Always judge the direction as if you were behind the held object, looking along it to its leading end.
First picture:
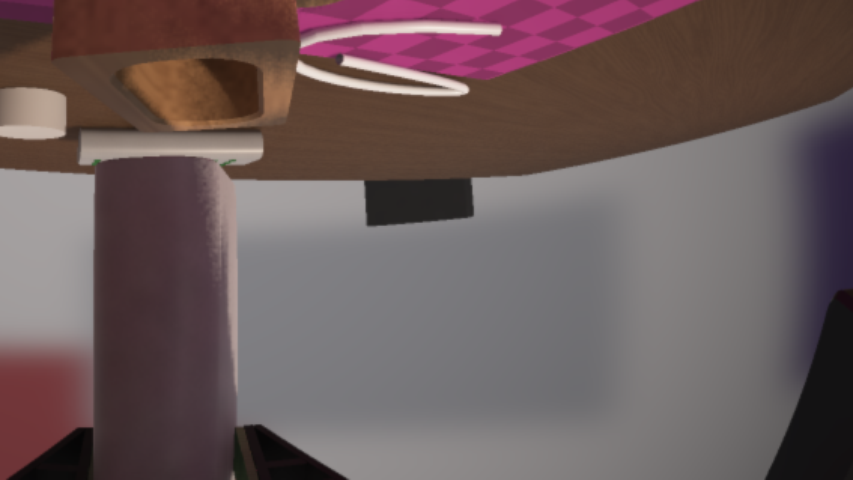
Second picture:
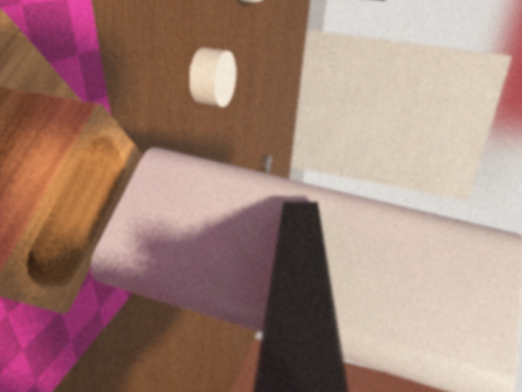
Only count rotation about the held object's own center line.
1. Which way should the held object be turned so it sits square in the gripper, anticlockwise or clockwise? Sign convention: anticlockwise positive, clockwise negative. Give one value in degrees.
-14

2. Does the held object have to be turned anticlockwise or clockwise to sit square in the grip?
clockwise
